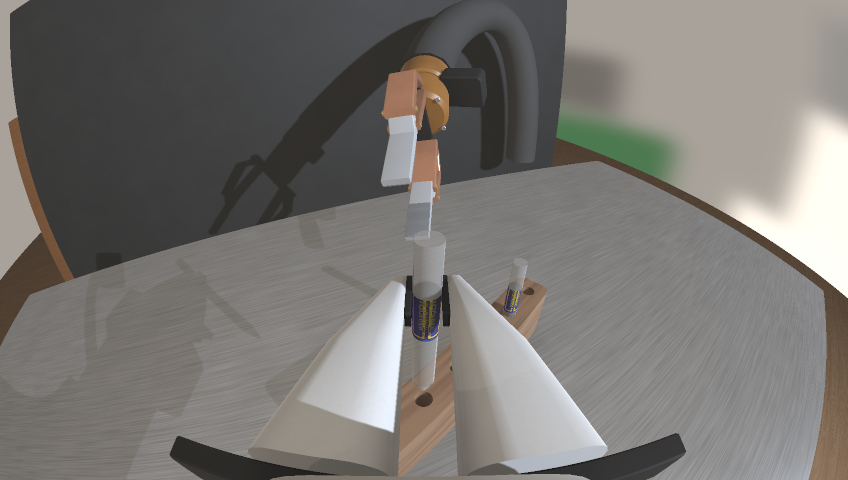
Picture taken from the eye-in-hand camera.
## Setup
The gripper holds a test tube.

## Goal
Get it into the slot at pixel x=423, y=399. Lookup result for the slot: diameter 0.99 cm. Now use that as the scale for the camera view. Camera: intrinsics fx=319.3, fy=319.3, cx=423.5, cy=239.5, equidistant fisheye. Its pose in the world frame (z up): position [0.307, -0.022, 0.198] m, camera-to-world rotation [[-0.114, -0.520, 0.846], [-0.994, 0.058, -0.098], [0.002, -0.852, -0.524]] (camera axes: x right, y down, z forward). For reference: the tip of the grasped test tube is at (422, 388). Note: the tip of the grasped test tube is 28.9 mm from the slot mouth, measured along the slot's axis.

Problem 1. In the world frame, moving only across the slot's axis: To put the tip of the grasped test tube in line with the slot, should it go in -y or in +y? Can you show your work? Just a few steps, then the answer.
Move right ≈ 0.4 mm, along [-0.11, -0.99, 0.00]
Move away from the camera ≈ 11.0 mm, along [0.99, -0.11, 0.00]
y: 0.4 × -0.99 + 11.0 × -0.11 = -1.6 mm
So: -y

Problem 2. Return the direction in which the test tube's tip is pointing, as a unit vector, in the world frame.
[0.00, 0.02, -1.00]

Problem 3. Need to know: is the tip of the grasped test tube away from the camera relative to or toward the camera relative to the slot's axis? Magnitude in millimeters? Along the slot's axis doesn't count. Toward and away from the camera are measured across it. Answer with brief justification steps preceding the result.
Tip at (422, 388), slot at (423, 399)
Gap along the axis ≈ 28.9 mm
Pushed straight in, it lands at (422, 416)
Its miss has a component of 17.8 px toward the camera
Scale that way ≈ 1.61 px/mm
Offset = 17.8 / 1.61 = 11.1 mm
So: toward, 11.1 mm

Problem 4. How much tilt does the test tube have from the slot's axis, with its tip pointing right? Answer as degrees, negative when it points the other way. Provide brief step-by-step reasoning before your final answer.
Tip at (422, 388)
50 mm back along its center line: (426, 310)
If it were straight, that would be at (422, 309)
The difference has a component of 3.7 px right
At about 2.99 px/mm, that's 3.7 / 2.99 = 1.2 mm
Its top leans asin(1.2 / 50) = 1° that way, so its tip points left
So: -1

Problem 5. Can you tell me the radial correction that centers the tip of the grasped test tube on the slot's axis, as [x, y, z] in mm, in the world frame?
[10.9, -1.7, 0.0]

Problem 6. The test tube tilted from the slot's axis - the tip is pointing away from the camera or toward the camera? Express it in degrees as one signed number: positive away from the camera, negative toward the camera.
0

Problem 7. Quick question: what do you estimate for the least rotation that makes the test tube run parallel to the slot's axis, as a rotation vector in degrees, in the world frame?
[-1, 0, 0]
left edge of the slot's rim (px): (414, 399)
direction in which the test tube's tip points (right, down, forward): [-0.03, 0.85, 0.53]
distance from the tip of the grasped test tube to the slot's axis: 11.1 mm
